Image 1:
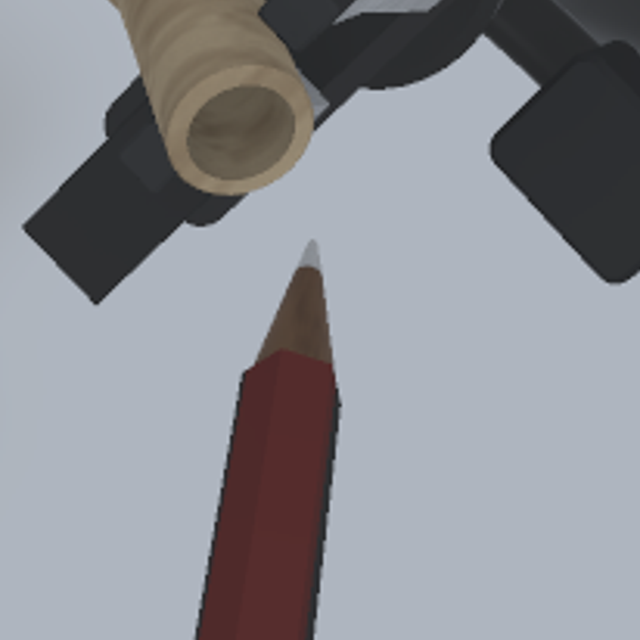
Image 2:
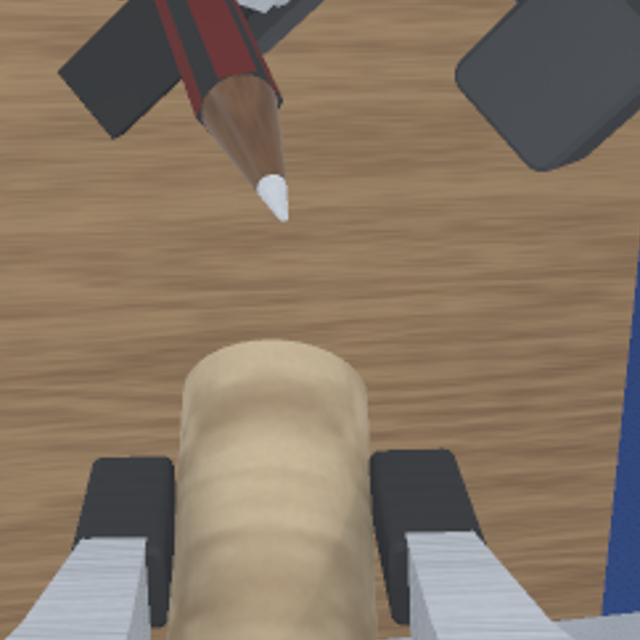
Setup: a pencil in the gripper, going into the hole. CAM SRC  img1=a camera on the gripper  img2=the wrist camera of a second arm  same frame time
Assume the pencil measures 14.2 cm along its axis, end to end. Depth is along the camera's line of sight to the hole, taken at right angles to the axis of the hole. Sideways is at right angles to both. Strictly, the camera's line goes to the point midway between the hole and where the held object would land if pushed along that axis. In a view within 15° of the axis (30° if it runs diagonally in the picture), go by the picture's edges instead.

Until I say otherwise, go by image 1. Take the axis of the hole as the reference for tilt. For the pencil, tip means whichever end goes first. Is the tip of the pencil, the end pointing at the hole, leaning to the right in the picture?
Yes

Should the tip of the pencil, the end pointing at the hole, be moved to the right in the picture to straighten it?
No

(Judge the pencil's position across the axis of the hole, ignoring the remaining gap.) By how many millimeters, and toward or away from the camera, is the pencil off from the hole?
4 mm away from the camera.

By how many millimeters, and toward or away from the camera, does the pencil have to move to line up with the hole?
4 mm toward the camera.

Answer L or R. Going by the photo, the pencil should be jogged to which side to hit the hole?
L

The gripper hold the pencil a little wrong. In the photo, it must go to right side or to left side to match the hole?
Left side
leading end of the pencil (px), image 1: (312, 243)
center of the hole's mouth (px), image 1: (241, 133)
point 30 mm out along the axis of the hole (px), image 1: (303, 289)
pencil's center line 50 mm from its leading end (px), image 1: (264, 572)
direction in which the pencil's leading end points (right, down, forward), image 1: [0.20, -0.70, 0.68]
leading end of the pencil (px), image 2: (283, 217)
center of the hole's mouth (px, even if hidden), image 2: (274, 393)
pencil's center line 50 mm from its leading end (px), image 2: (203, 21)
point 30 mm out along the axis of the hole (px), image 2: (277, 174)
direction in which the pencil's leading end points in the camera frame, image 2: [0.09, 0.50, -0.86]
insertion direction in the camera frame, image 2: [-0.11, 0.71, -0.69]
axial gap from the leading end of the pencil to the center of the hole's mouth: 19 mm
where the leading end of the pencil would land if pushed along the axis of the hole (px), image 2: (282, 365)
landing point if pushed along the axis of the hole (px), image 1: (272, 147)

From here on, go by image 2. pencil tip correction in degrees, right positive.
-12
